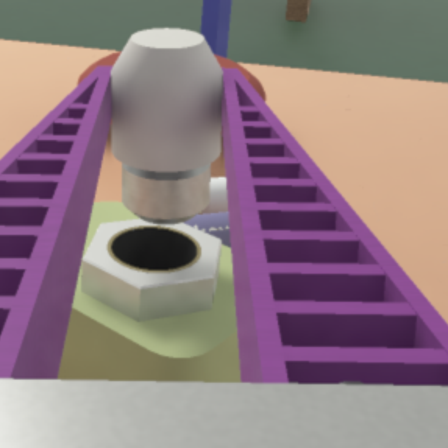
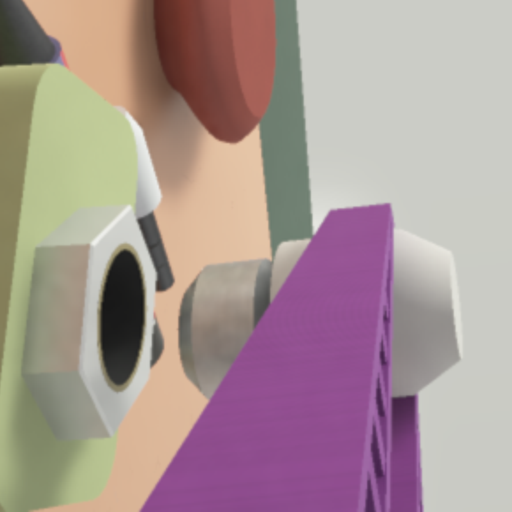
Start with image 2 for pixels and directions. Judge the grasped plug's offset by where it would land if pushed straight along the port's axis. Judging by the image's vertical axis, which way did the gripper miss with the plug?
Down
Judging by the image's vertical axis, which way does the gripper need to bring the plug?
Up
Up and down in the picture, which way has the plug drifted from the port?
Down
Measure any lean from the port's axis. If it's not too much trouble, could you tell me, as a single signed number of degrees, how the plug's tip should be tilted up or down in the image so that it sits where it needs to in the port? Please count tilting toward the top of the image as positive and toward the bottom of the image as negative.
+3°
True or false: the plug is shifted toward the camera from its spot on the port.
True
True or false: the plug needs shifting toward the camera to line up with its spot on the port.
False
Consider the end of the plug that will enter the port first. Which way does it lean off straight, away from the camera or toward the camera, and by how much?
Away from the camera, 2°
